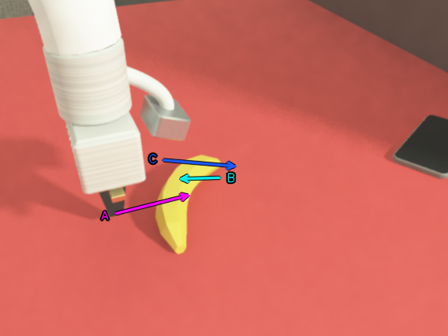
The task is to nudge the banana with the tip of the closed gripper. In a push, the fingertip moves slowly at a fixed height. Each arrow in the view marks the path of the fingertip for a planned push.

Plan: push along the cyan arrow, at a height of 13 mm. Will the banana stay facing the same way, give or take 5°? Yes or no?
No
